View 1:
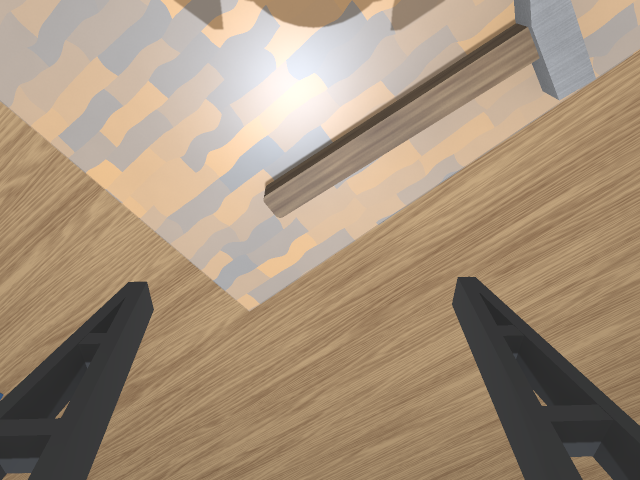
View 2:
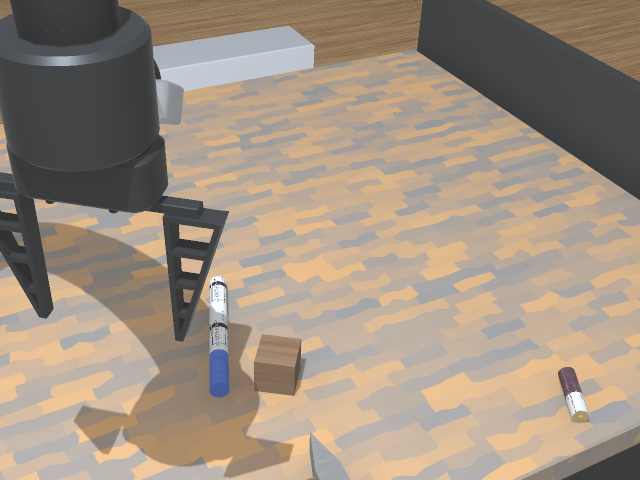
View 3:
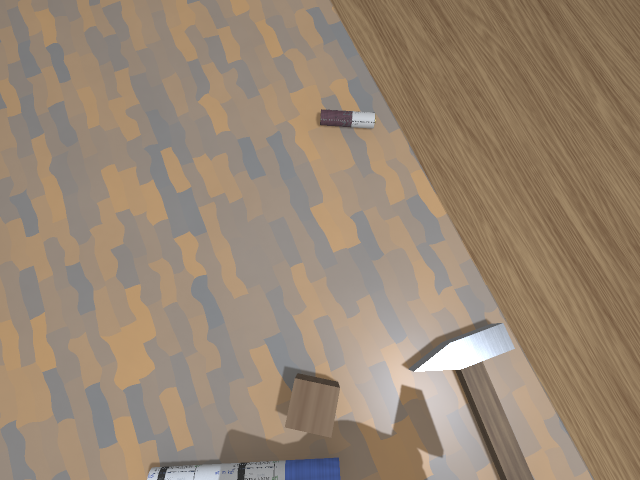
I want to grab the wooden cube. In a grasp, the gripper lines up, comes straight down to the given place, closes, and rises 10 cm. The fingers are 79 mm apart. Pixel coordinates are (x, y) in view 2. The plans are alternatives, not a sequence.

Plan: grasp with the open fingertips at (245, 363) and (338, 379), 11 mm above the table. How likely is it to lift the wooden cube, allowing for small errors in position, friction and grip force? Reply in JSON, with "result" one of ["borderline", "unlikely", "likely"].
{"result": "likely"}

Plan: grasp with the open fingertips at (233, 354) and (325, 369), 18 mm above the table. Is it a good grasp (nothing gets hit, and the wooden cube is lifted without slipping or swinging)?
Yes.

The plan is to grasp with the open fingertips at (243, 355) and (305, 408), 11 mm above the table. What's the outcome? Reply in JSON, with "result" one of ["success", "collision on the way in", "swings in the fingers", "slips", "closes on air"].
{"result": "slips"}

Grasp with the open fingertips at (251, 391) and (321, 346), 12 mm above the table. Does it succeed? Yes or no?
Yes

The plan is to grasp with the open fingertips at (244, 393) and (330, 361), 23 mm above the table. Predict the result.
It slips out as the fingers close.

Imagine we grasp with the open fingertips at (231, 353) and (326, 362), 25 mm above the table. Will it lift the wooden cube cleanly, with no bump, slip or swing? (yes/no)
yes

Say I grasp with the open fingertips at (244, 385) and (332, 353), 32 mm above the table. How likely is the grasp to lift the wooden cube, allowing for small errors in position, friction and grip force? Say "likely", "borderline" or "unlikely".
unlikely

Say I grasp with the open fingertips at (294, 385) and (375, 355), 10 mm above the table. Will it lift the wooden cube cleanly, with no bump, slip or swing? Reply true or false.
false

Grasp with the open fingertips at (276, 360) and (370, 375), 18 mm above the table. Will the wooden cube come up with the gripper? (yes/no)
no
